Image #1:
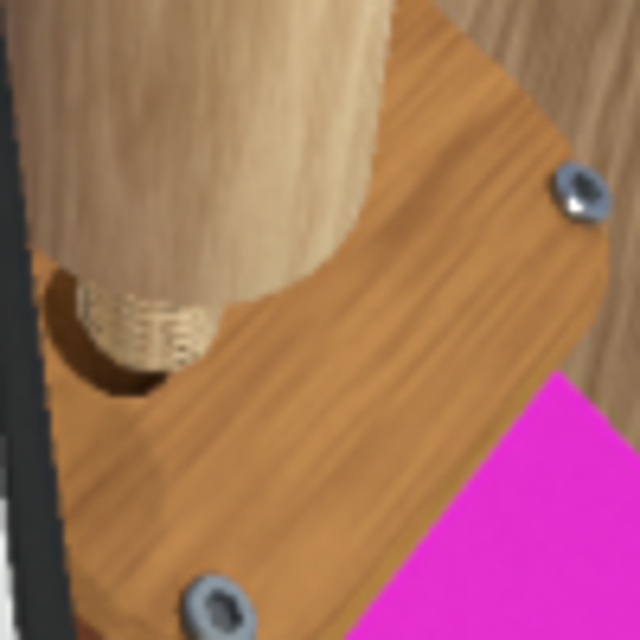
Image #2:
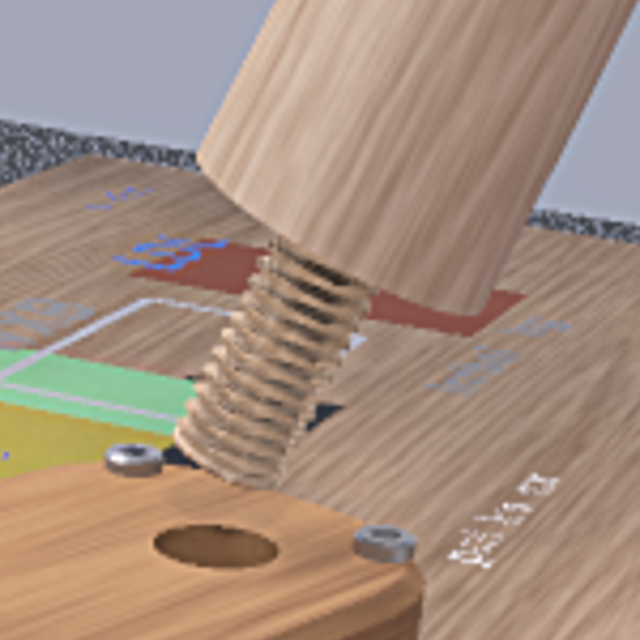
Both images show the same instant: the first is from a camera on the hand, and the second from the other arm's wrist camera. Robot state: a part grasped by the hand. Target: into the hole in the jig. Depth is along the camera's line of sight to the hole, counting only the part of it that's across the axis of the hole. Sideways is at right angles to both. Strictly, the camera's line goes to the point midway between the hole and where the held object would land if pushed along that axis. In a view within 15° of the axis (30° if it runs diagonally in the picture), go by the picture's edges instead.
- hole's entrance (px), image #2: [216, 546]
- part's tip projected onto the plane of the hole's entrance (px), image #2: [217, 537]
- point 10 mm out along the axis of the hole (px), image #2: [227, 398]
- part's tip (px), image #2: [223, 461]
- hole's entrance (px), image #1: [109, 325]
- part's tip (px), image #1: [148, 310]
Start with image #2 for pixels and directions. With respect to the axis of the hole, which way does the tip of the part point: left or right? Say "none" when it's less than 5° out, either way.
left
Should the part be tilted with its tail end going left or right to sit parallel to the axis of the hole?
left
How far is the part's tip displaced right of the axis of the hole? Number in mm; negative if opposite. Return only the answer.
0
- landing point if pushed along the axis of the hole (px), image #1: [107, 354]
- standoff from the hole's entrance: 5 mm
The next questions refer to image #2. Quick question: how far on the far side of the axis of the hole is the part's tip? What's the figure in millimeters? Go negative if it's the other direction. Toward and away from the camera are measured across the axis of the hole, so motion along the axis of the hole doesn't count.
2
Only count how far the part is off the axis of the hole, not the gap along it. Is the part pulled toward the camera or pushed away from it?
pushed
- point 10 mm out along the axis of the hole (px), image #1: [187, 239]
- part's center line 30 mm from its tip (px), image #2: [445, 28]
